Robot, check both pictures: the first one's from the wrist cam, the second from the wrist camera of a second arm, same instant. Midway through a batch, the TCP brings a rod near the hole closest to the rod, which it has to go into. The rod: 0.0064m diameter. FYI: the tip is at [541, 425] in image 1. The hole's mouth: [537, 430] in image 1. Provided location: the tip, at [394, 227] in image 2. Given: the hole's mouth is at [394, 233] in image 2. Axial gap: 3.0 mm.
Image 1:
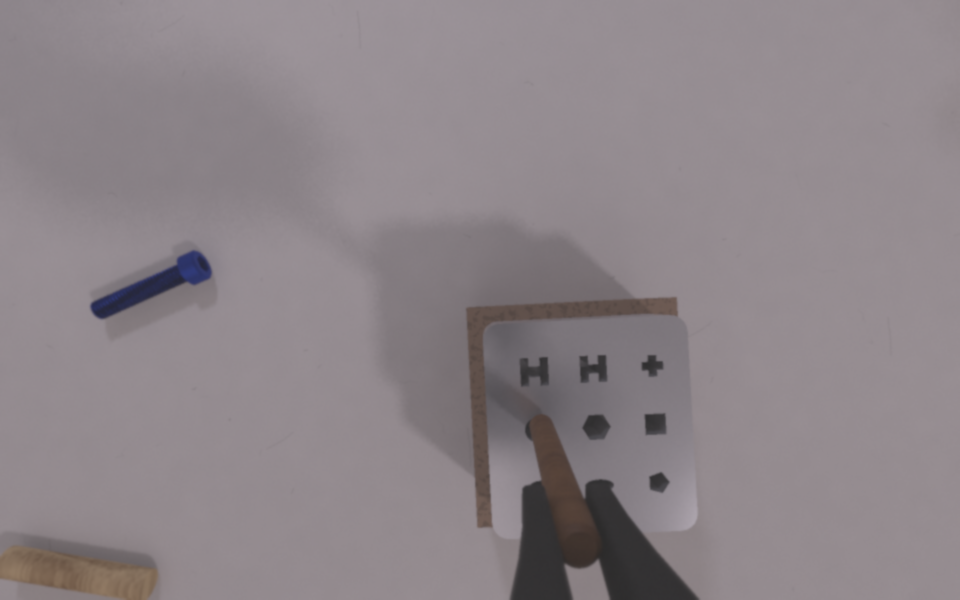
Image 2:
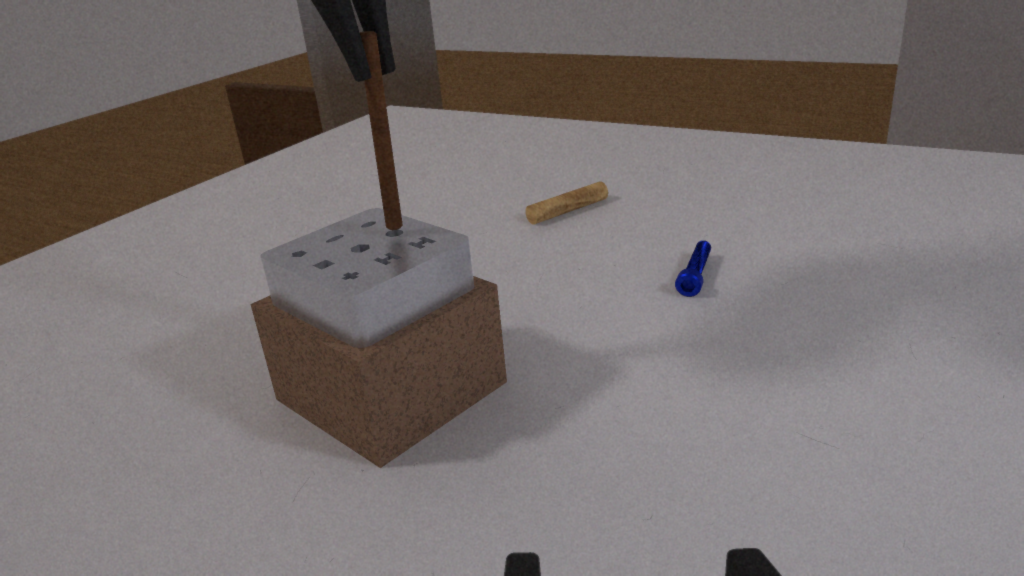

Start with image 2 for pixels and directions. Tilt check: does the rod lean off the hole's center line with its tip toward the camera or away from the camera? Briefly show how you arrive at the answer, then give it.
Tip at [394, 227]
50 mm back along its center line: [375, 95]
If it were straight, that would be at [372, 96]
The difference has a component of 1.0 px away from the camera
At about 0.64 px/mm, that's 1.0 / 0.64 = 1.6 mm
Its tail end leans asin(1.6 / 50) = 2° that way, so its tip points toward the camera
Final answer: Toward
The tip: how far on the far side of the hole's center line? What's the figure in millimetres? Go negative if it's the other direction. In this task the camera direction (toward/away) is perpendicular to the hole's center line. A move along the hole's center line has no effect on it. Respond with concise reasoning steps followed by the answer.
Image 2: tip at [394, 227], hole at [394, 233]
Image 1: tip at [541, 425], hole at [537, 430]
Let g be the gap along the axis, d the offset away from image 2's camera, and s the offset to the right in image 2
s ≈ 0.4 mm
In image 2 it looks 1.9 mm out along the axis: 0.92 g + 0.38 d = 1.9
In image 1 it looks 1.5 mm across the axis (right is positive): -0.83 d - 0.55 s = 1.5
Solving: g = 2.9 mm, d = -2.1 mm
Final answer: -2.1
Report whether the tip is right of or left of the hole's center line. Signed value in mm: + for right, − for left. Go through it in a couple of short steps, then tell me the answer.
Tip at [394, 227], hole at [394, 233]
Gap along the axis ≈ 3.0 mm
Pushed straight in, it lands at [395, 235]
Its miss has a component of 1.2 px right
Scale that way ≈ 2.64 px/mm
Offset = 1.2 / 2.64 = 0.5 mm
Final answer: 0.5
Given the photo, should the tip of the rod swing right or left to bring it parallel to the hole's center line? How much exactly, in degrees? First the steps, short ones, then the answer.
Tip at [394, 227]
50 mm back along its center line: [375, 95]
If it were straight, that would be at [372, 96]
The difference has a component of 2.9 px right
At about 2.88 px/mm, that's 2.9 / 2.88 = 1.0 mm
Its tail end leans asin(1.0 / 50) = 1° that way, so its tip points left
Final answer: Right, 1°
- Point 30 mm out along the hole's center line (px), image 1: [551, 461]
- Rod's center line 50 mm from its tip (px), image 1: [562, 492]
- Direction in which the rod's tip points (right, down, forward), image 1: [0.04, -0.01, 1.00]
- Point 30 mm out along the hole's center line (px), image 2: [381, 157]
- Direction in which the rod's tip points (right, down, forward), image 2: [0.07, 0.90, 0.43]
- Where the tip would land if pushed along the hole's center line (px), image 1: [540, 422]
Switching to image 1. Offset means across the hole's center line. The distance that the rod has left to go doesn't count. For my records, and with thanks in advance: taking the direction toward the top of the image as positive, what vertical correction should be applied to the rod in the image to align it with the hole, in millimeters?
-2.0 mm
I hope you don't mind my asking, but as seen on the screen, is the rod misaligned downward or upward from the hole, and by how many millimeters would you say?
Upward, 2.0 mm
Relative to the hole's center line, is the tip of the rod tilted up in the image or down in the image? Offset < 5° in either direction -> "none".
none
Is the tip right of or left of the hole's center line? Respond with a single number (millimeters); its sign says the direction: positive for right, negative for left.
0.8
